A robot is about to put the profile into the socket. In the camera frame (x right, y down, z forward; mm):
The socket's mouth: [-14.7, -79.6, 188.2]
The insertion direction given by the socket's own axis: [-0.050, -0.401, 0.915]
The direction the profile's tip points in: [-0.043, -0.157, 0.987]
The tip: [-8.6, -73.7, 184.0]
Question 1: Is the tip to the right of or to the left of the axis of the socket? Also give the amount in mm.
5.8 mm right
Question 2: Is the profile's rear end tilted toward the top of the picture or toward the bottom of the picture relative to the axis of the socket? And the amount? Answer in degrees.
15° up
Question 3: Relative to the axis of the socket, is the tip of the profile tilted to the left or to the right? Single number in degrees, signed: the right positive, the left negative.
0
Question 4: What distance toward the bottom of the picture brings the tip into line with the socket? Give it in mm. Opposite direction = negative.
-3.7
